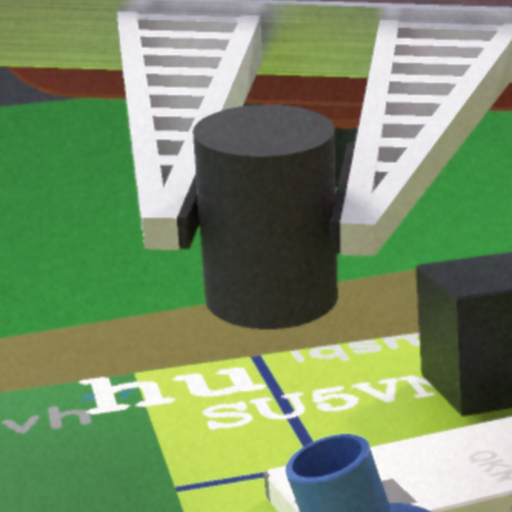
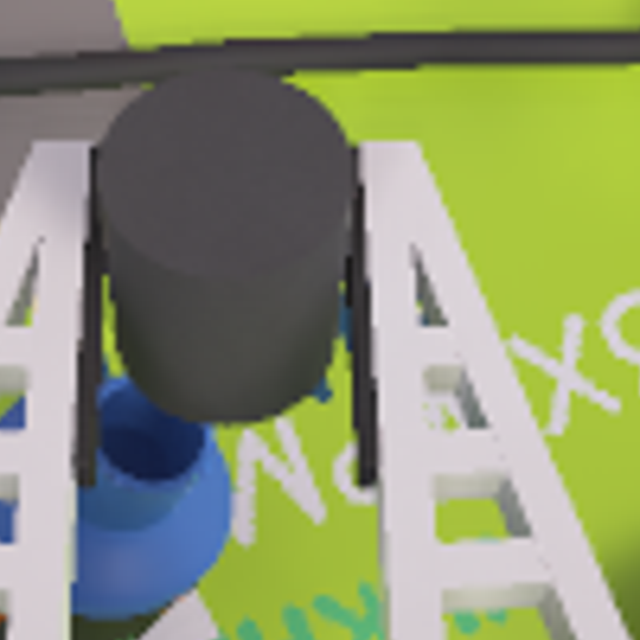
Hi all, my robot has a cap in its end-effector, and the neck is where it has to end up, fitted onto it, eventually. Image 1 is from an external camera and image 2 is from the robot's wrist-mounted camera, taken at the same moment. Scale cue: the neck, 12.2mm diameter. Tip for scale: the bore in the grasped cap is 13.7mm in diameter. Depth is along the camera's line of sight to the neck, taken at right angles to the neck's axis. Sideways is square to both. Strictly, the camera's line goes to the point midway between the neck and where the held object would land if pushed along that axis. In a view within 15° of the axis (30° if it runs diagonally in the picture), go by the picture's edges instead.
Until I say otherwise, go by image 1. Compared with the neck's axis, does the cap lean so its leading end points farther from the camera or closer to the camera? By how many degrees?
7 degrees farther
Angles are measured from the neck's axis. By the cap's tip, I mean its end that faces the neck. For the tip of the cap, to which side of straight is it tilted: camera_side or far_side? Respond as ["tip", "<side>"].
["tip", "far_side"]
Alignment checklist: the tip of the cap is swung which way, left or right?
left
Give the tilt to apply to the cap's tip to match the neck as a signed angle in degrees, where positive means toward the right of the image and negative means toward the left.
+15°
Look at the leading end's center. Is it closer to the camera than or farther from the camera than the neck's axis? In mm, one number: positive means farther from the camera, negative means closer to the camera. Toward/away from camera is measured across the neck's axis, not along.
1
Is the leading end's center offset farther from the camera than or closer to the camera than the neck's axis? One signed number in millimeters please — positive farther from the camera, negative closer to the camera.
1
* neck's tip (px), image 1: (326, 456)
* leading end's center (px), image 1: (272, 298)
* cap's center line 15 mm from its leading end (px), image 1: (267, 192)
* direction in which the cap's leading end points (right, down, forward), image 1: [-0.03, 0.86, 0.51]
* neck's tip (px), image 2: (149, 431)
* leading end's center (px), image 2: (225, 331)
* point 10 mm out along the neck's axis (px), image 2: (178, 391)
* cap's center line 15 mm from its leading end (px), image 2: (225, 233)
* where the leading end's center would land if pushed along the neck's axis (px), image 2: (149, 437)
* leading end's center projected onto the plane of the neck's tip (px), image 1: (327, 454)
